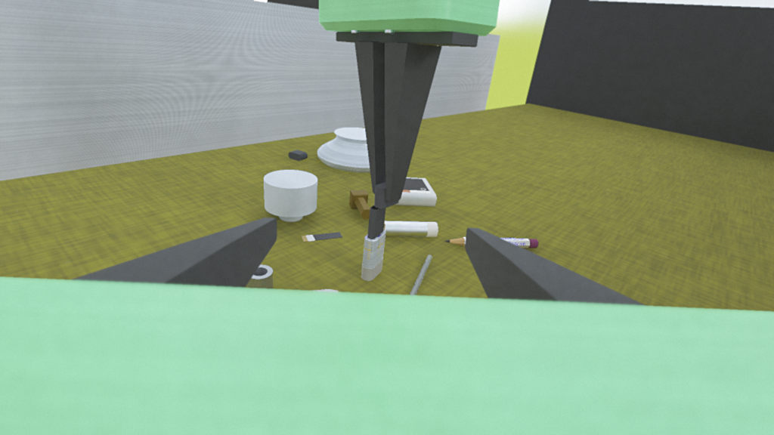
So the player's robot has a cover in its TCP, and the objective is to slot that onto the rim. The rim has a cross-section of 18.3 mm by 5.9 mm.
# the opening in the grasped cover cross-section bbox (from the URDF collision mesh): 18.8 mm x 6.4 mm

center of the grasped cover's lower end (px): (386,204)
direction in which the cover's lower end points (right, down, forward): [-0.06, 0.92, 0.38]
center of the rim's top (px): (378,205)

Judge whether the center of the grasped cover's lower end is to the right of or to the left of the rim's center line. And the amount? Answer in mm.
5.7 mm right

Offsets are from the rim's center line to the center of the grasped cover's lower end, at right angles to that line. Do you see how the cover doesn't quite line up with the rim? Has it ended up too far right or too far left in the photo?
It's ended up too far right.
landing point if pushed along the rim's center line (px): (386,205)

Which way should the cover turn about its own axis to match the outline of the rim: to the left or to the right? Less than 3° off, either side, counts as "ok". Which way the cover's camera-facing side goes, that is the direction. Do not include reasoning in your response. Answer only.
right

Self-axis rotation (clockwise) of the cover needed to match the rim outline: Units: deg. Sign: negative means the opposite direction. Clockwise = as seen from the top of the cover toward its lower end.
-12.4
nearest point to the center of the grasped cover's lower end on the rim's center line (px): (378,203)

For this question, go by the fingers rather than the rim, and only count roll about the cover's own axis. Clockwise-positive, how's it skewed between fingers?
-14.3°

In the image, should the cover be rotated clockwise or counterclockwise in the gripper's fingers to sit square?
clockwise
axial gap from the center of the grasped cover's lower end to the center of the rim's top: 1.5 mm
